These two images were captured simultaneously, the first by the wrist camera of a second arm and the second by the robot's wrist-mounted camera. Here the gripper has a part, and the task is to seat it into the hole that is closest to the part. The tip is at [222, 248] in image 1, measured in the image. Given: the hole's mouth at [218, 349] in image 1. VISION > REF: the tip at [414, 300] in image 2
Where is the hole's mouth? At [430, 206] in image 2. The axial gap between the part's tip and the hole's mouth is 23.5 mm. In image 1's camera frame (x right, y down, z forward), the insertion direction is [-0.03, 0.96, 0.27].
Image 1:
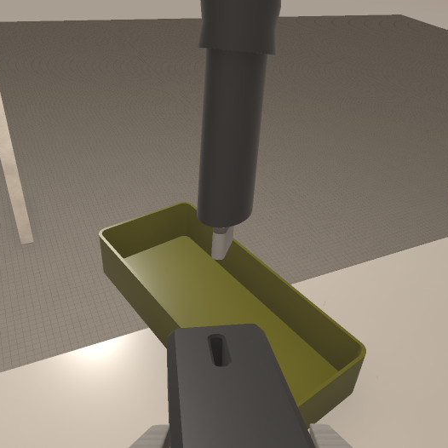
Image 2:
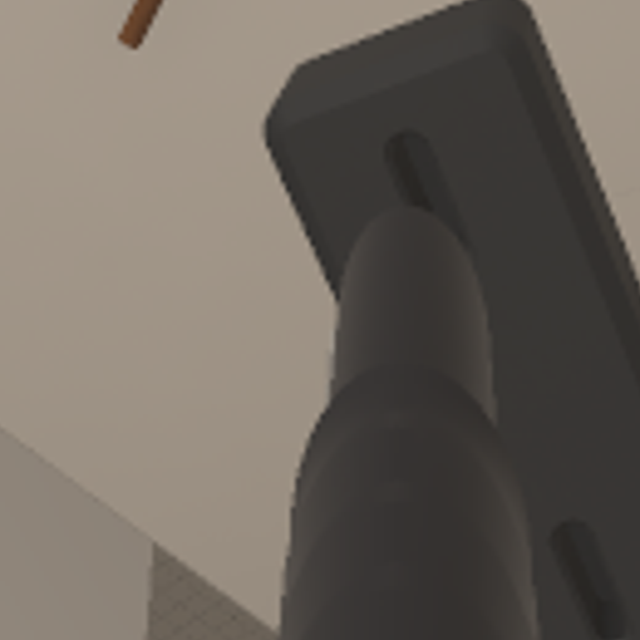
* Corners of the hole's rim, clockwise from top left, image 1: [209, 335], [221, 334], [229, 364], [215, 365]
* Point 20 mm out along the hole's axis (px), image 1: [220, 264]
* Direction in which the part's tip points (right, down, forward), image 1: [-0.09, 0.94, 0.33]
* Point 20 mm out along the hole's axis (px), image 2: [411, 283]
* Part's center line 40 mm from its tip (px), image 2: [411, 575]
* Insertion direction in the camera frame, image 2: [0.00, -0.33, 0.94]
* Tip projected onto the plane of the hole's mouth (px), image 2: [436, 208]
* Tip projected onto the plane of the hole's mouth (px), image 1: [220, 349]
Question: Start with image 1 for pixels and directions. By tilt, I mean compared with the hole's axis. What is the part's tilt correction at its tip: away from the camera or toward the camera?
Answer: The tip needs 4° toward the camera.
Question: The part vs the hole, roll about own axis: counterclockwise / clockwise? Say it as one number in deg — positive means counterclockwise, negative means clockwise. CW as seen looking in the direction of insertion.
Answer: -19
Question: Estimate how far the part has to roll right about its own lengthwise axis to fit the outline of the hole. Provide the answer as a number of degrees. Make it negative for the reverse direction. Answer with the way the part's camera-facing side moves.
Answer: 19
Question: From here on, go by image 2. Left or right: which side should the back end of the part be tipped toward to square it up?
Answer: Left
